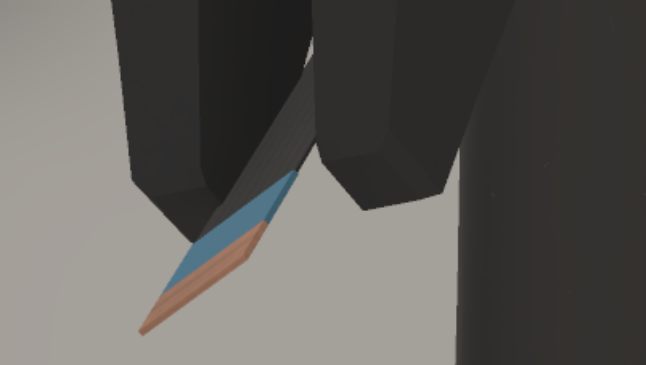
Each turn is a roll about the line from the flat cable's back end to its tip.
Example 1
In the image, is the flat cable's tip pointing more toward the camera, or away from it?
Toward
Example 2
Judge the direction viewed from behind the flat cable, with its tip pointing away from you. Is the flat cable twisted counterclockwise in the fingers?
No
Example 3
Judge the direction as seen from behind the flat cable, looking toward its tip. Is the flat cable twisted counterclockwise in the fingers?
No
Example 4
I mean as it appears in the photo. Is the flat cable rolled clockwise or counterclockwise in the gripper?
Counterclockwise
